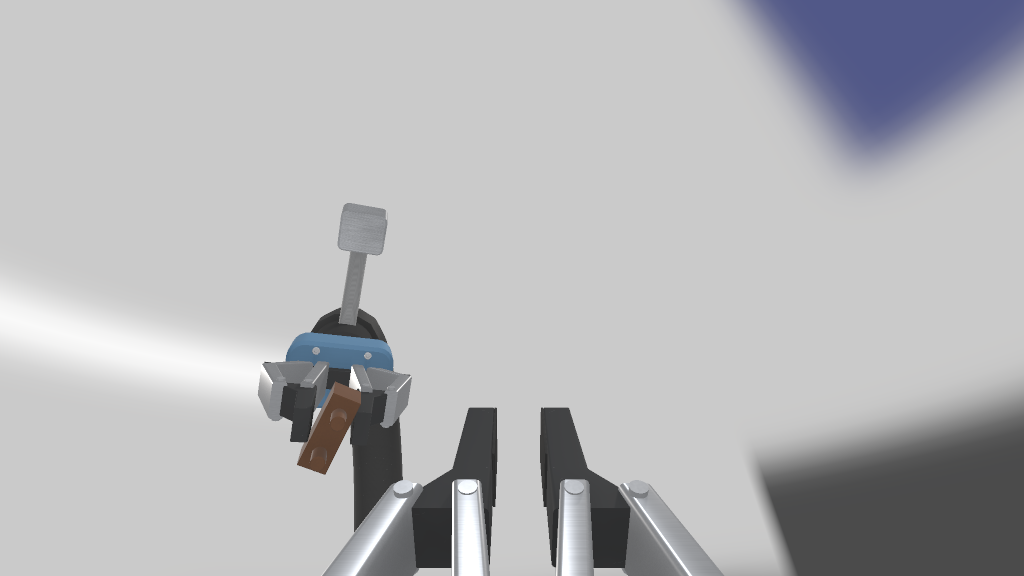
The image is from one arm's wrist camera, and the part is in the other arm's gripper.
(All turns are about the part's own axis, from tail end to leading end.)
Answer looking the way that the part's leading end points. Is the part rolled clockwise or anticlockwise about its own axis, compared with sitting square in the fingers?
Anticlockwise
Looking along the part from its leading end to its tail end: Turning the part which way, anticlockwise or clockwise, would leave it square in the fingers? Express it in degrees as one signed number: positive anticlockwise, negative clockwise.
18
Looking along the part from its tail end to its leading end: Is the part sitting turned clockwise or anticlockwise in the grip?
Anticlockwise
